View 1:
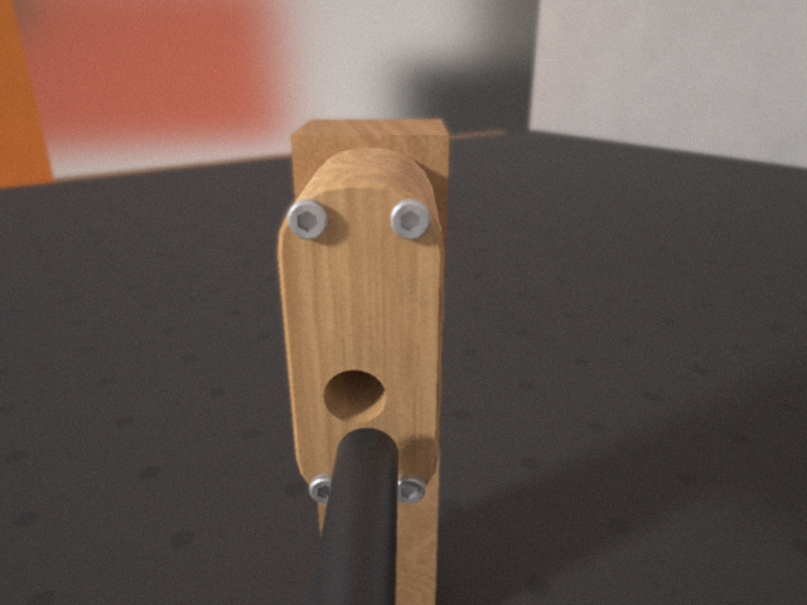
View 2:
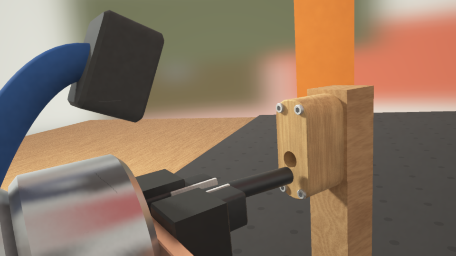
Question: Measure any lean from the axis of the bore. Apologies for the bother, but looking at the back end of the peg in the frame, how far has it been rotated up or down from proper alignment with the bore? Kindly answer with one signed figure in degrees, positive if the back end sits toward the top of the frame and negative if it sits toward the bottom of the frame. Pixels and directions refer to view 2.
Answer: +2°
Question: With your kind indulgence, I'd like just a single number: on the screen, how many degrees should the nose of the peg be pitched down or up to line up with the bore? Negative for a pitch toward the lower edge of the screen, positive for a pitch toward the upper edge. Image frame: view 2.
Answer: +2°
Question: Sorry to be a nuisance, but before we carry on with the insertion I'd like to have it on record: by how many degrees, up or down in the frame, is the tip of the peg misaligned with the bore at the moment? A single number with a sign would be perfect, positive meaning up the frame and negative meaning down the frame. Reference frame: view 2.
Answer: -2°
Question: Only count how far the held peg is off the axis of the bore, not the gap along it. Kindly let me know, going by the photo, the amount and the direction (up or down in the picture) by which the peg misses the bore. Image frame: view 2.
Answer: Down, 9 mm
